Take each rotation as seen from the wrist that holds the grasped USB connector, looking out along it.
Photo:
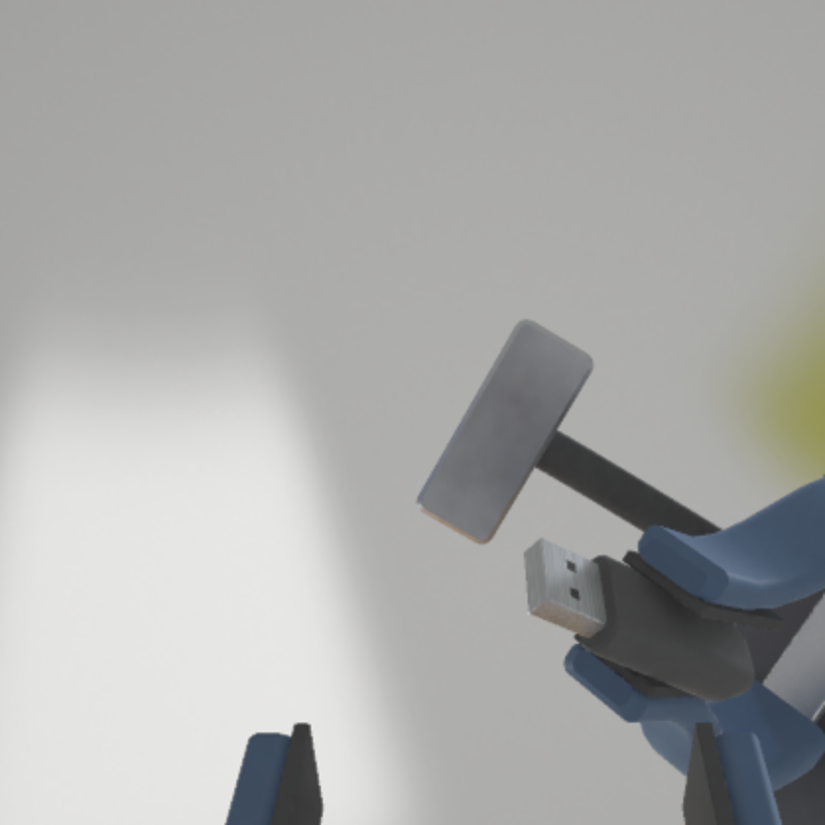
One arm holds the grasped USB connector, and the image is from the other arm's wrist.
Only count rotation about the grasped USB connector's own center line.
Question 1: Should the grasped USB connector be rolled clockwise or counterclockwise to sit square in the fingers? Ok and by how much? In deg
Clockwise, 29°
